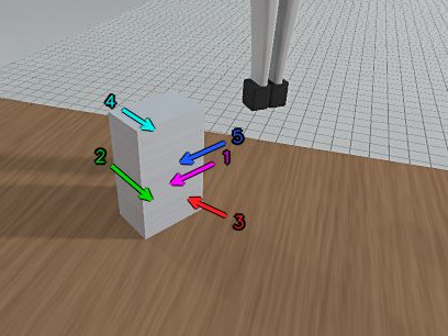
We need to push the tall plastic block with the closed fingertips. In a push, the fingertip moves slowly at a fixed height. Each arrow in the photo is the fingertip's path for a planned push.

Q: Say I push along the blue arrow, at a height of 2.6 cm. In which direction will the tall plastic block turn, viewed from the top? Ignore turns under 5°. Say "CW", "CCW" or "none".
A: none
